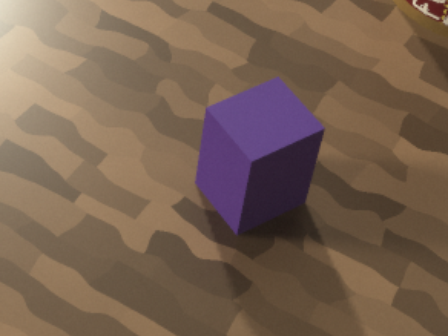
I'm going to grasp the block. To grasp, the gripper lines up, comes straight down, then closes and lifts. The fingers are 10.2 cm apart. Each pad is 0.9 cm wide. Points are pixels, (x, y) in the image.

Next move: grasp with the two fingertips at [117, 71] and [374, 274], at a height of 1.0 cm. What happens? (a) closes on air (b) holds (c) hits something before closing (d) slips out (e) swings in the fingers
b
